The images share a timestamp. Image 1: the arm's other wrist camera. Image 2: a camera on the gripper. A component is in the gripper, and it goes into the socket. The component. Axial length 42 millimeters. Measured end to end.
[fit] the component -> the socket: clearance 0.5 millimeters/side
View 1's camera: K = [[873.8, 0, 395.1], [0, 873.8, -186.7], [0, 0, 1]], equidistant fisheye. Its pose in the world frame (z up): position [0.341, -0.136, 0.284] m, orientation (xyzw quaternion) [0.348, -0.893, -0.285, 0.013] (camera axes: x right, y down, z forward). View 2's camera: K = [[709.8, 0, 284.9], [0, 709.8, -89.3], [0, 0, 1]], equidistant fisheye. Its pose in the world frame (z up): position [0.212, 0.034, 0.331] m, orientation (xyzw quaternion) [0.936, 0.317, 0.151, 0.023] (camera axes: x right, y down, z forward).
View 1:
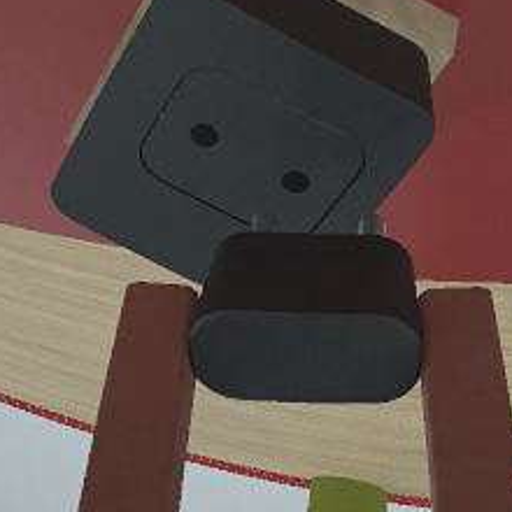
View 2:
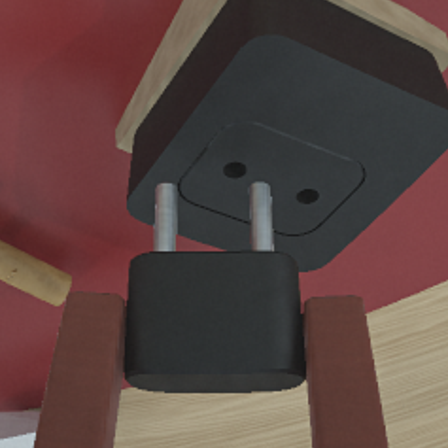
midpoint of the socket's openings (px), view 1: [250, 159]
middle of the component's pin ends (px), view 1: [318, 221]
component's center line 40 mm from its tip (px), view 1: [304, 353]
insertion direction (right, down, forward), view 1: [-0.01, -0.25, 0.97]
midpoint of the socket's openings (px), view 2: [272, 184]
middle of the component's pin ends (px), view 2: [213, 186]
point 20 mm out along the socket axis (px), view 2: [279, 255]
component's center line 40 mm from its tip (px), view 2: [215, 372]
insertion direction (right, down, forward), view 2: [-0.08, -0.44, 0.90]
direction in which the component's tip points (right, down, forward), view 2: [-0.06, -0.62, 0.78]
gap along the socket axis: 0.0074 m
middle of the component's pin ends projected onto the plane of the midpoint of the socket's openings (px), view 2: [212, 160]
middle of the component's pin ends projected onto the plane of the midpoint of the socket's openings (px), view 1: [321, 196]

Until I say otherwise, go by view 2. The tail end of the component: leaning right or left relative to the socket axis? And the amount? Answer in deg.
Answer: left, 1 degree

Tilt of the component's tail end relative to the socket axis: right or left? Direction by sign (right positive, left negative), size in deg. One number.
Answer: -1

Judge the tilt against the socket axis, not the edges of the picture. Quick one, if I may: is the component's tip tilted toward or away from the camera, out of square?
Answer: Toward

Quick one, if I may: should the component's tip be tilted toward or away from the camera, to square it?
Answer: Away

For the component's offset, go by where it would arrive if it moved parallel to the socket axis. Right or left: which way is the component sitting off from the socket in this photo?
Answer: left

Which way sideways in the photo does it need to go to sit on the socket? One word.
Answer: right

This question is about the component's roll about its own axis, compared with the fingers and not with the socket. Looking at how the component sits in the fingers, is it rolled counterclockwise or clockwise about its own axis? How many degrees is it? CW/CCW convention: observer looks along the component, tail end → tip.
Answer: 0 degrees

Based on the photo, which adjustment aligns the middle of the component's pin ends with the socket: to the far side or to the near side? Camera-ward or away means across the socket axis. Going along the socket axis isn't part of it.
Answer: far side

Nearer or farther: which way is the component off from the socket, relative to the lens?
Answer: Nearer

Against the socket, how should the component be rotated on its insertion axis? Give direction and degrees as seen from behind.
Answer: Clockwise 31°

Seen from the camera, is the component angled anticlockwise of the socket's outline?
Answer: Yes

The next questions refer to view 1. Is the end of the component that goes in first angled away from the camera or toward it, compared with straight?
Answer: away

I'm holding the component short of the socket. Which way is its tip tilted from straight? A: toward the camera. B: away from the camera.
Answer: B

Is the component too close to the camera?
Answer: No.

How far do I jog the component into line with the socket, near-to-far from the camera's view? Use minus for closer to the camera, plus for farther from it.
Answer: -5.9 mm
